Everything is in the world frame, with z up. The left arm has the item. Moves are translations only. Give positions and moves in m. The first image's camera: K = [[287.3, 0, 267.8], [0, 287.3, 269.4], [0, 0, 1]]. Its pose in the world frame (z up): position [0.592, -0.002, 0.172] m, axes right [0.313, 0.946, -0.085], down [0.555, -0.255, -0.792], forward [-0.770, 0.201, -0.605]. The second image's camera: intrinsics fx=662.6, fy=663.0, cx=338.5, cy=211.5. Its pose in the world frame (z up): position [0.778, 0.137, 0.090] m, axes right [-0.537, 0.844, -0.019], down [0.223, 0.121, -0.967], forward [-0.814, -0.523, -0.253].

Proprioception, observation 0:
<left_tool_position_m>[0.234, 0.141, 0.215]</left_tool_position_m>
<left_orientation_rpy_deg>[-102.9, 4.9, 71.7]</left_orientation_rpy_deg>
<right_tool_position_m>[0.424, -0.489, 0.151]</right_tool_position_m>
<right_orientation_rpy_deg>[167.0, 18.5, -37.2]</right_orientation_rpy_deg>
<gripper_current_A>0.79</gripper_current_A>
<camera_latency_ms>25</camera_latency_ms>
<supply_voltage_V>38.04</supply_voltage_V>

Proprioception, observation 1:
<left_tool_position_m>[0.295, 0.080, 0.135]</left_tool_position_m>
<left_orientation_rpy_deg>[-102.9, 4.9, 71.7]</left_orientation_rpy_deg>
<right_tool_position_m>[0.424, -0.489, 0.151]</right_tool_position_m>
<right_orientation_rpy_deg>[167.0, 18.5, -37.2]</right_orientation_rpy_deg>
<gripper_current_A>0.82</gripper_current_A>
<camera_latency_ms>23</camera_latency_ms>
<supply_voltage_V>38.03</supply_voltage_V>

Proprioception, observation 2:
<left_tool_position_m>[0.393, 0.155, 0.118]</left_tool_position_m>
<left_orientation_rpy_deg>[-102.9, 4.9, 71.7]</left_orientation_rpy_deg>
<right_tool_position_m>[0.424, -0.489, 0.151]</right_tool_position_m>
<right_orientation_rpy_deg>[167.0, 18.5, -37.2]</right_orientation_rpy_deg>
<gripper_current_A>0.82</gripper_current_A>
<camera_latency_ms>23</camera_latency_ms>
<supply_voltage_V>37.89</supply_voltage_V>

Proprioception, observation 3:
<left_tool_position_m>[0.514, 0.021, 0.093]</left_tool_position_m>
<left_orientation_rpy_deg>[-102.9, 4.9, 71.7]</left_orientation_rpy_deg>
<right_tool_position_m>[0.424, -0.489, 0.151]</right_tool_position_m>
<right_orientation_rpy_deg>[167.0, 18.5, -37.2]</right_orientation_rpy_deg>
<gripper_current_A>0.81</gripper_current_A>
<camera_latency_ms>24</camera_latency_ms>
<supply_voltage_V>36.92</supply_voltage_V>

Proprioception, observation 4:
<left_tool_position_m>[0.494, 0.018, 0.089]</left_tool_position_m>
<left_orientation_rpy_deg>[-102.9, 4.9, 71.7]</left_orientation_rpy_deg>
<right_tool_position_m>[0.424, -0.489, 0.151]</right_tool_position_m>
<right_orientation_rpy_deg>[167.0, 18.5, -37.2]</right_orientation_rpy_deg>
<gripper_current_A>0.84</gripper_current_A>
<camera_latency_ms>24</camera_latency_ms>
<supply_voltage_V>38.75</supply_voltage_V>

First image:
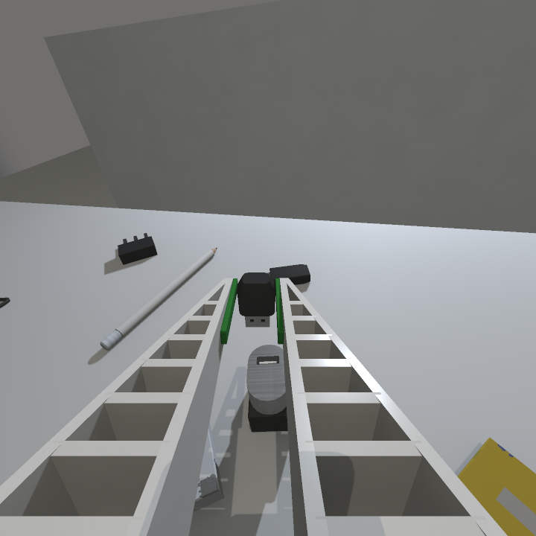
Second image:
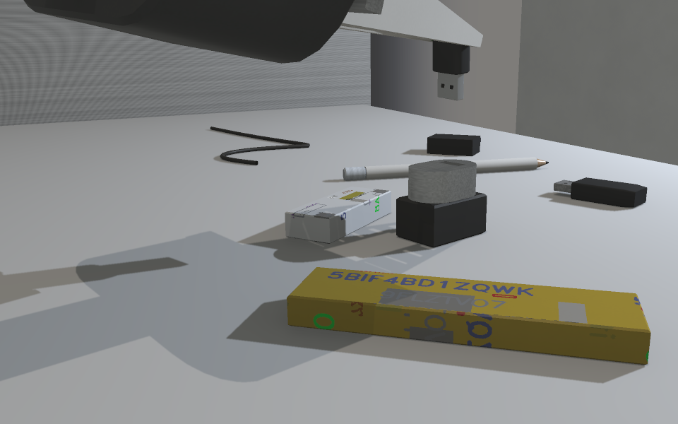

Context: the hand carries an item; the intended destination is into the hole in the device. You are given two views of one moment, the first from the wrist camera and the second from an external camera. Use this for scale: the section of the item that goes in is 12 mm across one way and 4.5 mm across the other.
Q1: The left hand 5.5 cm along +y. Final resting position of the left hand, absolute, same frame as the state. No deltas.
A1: [0.494, 0.073, 0.089]

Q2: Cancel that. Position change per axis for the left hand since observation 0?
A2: [0.260, -0.123, -0.126]
